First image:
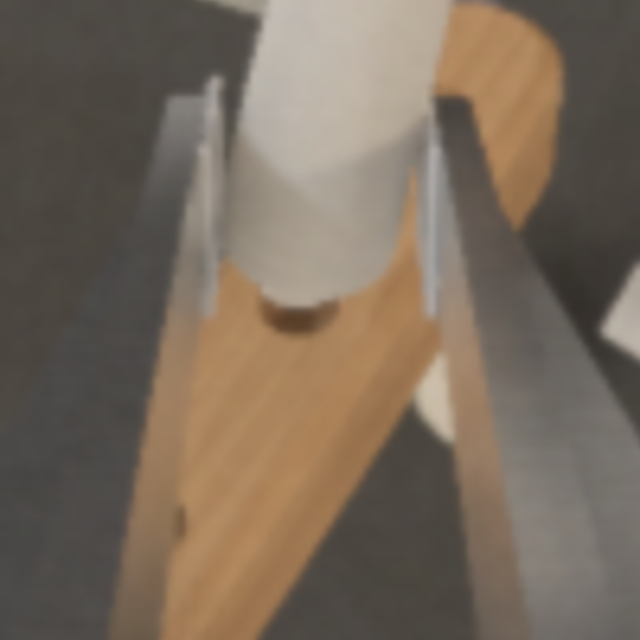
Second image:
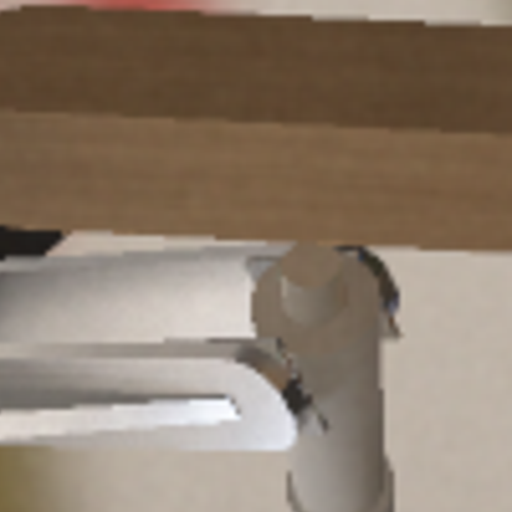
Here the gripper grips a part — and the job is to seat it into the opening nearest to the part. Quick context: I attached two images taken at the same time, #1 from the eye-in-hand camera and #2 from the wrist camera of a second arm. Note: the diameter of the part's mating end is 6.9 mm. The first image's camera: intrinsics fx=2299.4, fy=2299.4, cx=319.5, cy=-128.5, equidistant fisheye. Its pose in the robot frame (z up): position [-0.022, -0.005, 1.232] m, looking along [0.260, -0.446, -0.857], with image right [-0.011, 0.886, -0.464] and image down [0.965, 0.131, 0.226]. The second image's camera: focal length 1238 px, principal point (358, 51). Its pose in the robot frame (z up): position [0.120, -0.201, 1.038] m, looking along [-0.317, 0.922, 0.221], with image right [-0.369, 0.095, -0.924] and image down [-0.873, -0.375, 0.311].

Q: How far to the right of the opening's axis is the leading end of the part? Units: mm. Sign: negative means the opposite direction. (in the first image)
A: 0

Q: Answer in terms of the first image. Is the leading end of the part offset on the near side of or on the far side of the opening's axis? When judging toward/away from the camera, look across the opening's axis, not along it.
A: Near side

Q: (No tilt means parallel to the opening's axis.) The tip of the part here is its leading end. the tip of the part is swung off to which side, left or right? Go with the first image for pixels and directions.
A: left

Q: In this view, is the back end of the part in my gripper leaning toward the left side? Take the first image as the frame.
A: No
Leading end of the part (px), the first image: (294, 275)
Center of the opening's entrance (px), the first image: (298, 304)
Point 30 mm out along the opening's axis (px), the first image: (295, 72)
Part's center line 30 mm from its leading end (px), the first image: (355, 23)
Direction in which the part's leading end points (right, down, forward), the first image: [-0.16, 0.74, 0.66]
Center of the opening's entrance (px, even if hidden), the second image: (363, 198)
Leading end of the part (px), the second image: (310, 264)
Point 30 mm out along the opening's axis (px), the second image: (356, 398)
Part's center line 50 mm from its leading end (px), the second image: (342, 498)
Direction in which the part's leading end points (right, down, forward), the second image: [-0.06, -0.75, -0.66]
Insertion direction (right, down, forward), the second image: [0.03, -0.83, -0.56]
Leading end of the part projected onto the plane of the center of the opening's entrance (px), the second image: (310, 177)
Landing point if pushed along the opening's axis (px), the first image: (295, 361)
